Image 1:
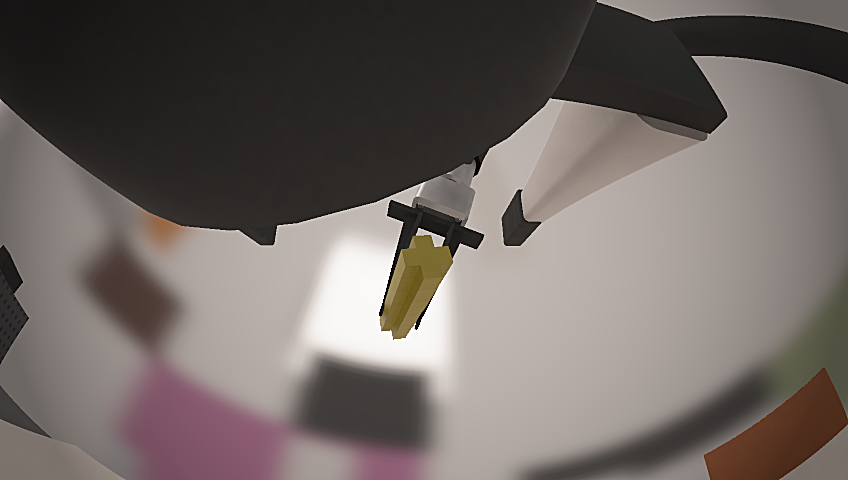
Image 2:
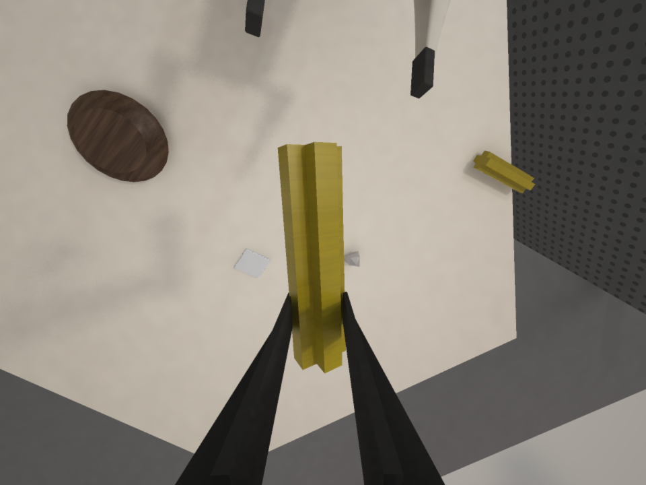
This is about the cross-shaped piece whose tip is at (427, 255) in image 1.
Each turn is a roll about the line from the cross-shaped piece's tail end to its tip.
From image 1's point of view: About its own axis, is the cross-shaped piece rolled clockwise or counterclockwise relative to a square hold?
counterclockwise
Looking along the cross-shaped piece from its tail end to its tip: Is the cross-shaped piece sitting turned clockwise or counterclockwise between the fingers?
clockwise
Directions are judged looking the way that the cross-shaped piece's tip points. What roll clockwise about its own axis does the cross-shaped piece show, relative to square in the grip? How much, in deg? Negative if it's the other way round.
31
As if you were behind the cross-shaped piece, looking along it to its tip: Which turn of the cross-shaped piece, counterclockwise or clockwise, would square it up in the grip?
counterclockwise
